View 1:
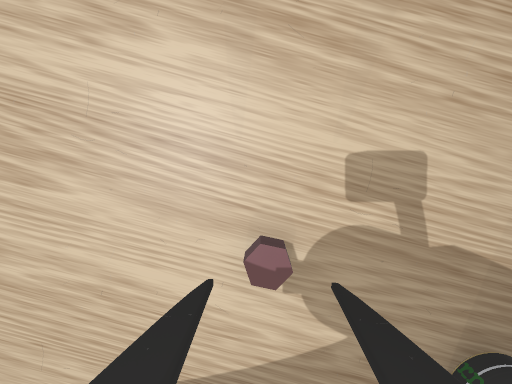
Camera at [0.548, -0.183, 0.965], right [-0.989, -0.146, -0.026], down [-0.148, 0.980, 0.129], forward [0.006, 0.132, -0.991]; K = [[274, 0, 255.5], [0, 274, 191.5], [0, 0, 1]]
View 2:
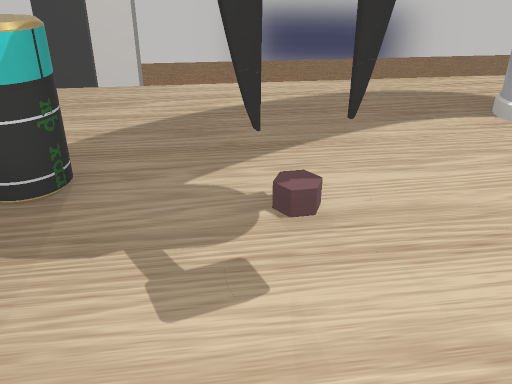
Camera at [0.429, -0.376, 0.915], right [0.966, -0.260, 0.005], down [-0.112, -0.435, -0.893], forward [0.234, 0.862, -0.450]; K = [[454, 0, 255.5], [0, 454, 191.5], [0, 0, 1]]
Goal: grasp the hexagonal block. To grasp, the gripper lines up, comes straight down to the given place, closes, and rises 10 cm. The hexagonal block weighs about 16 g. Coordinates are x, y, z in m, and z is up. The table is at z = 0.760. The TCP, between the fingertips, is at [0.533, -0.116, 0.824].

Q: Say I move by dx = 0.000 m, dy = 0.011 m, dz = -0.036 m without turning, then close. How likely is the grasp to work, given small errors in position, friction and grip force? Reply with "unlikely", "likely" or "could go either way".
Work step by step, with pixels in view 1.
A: Open fingertips: [220, 272] and [314, 275]
Their height above the table: 0.028 m
Way in: clear.
Between the pads: nothing. They close 0.007 m short of it.
Answer: unlikely
